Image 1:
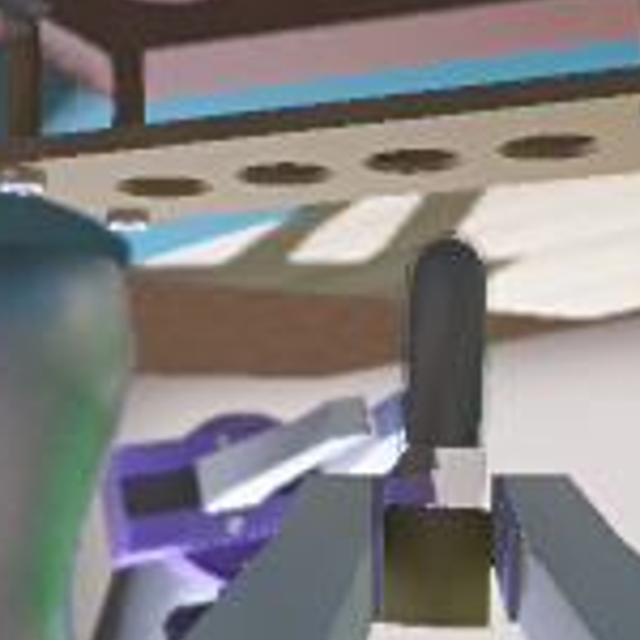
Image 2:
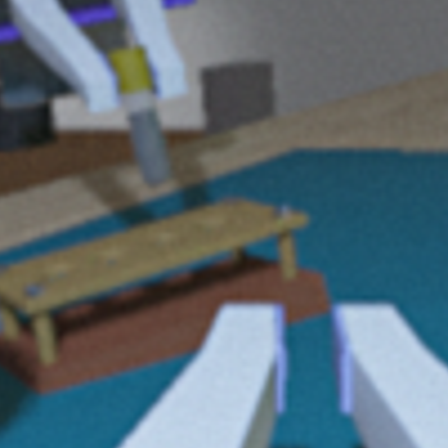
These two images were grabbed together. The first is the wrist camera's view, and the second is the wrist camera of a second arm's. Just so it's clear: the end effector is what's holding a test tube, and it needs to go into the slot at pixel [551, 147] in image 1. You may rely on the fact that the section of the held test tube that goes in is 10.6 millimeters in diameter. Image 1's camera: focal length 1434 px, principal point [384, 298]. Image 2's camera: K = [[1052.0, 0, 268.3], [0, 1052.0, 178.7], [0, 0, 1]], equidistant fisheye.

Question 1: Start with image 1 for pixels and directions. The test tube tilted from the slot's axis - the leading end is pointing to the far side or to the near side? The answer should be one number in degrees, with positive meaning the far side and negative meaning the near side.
1.4
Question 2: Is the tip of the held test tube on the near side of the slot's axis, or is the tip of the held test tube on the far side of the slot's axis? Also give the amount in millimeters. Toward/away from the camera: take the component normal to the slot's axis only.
Can't tell exactly from this view: somewhere between 15.0 mm to the near side and 5.0 mm to the near side. A closer look or another angle would help.
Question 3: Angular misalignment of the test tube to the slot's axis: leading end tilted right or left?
Right
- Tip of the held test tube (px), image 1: [450, 232]
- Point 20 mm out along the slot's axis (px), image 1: [557, 301]
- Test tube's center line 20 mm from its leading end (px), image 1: [444, 397]
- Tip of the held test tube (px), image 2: [159, 188]
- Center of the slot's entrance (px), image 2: [213, 223]
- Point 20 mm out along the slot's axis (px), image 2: [204, 163]
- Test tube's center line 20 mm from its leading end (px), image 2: [145, 128]
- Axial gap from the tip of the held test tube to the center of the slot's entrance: 12.6 mm
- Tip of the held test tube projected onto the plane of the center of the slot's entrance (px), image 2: [165, 225]
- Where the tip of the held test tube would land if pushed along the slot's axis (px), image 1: [447, 130]
